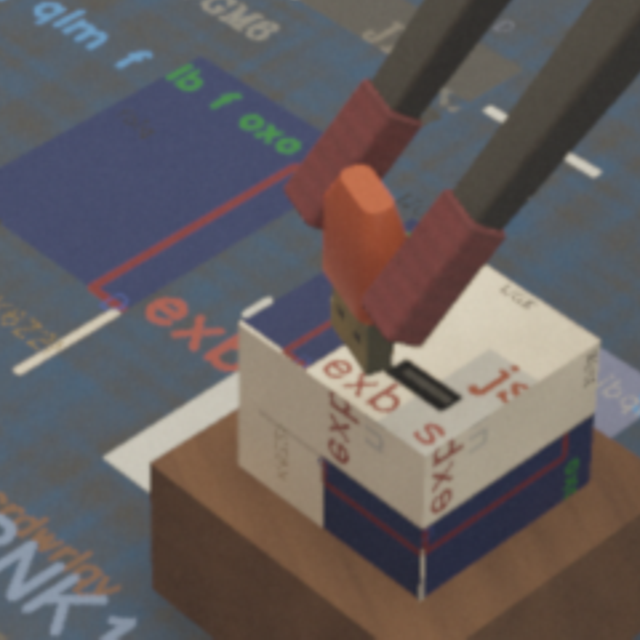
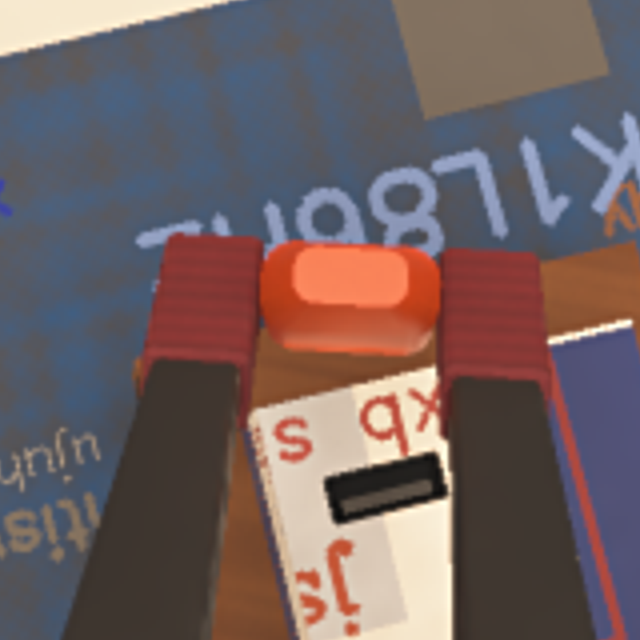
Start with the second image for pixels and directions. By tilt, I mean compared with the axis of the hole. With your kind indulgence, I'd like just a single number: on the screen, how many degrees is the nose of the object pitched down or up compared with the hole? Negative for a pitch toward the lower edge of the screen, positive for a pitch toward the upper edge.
-3°

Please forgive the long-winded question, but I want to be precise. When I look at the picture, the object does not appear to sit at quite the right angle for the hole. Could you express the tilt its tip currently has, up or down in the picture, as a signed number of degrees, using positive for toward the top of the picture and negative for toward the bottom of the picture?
-3°

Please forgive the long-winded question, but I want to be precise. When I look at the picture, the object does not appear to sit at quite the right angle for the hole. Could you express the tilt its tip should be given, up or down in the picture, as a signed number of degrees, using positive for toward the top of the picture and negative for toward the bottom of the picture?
+3°

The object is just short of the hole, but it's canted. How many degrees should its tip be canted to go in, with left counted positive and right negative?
+5°

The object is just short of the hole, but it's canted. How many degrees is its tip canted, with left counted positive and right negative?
-5°

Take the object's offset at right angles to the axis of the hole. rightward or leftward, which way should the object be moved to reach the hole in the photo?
rightward

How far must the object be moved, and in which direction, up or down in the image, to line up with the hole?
14.7 mm down

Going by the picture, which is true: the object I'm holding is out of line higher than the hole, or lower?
higher

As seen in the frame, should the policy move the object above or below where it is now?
Below

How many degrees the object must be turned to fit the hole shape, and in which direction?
17° counterclockwise
